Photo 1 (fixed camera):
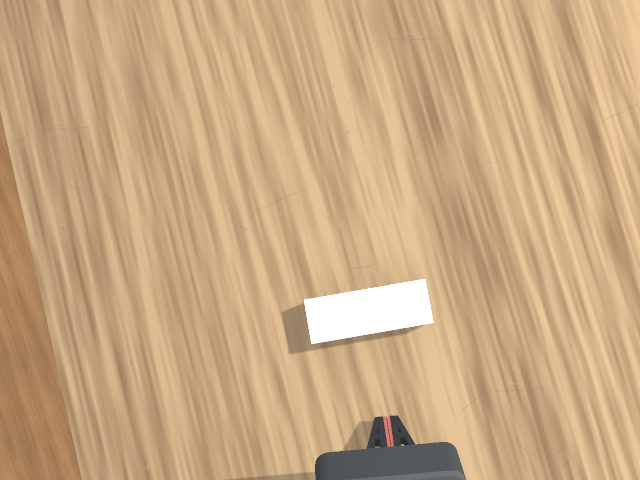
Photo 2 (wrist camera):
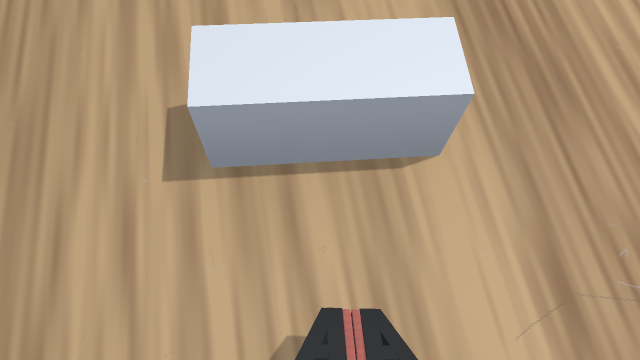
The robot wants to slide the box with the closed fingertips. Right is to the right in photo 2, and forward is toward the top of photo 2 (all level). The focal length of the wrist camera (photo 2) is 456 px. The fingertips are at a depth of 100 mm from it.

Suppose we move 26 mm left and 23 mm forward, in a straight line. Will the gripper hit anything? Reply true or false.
false

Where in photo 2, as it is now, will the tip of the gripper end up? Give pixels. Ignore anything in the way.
(240, 219)

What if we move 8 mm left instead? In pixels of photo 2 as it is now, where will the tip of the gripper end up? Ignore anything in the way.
(314, 318)

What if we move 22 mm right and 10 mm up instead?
(465, 311)

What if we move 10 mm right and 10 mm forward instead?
(392, 271)
